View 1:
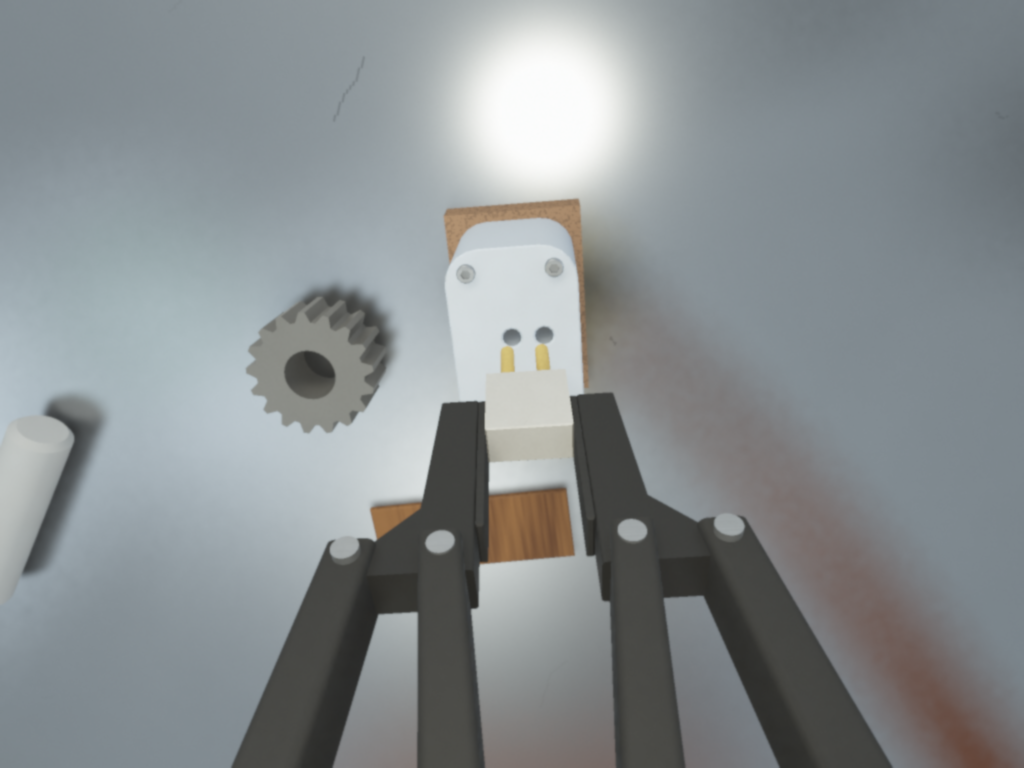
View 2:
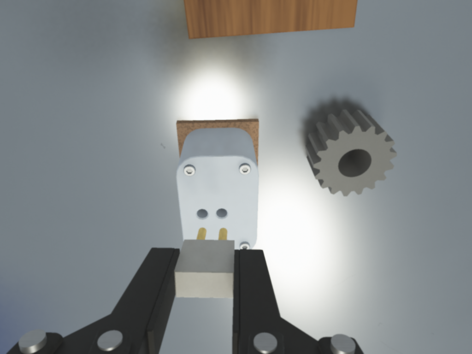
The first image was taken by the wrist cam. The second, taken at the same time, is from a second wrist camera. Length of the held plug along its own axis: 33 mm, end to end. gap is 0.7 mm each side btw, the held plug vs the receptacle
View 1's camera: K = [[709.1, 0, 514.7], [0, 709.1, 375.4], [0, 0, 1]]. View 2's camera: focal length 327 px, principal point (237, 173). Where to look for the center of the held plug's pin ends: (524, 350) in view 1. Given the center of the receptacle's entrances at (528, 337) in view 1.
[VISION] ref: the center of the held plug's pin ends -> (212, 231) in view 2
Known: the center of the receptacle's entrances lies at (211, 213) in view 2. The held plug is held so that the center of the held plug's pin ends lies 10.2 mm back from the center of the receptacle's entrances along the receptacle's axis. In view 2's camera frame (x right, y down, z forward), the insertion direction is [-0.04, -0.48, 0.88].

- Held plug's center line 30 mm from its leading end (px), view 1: (529, 434)
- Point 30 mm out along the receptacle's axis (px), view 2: (209, 267)
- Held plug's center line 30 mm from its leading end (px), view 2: (205, 279)
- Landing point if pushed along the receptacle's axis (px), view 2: (213, 215)
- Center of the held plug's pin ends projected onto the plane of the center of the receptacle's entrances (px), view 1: (525, 334)

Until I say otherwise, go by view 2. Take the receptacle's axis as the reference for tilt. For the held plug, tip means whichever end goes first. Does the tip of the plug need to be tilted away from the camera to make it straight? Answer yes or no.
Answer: no

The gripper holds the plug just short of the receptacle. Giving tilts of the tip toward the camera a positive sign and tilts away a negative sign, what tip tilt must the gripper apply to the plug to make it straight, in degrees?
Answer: +11°

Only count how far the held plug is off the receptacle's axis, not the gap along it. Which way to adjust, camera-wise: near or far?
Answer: Near.

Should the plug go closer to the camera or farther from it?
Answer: Closer

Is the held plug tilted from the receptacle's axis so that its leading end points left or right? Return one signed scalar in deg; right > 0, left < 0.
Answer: 3

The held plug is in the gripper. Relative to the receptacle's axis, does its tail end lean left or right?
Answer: Left

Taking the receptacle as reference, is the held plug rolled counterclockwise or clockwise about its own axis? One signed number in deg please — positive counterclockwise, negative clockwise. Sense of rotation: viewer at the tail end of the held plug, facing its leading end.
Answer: -2

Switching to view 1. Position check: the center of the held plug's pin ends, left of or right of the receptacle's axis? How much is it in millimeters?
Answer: Left, 1 mm

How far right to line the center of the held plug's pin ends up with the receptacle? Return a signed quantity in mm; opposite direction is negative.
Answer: 1

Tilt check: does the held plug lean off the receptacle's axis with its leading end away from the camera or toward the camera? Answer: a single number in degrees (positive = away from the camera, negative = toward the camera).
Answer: -11

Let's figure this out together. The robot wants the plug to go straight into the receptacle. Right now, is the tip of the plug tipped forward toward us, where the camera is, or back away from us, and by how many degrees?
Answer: Forward toward us, 11 degrees.
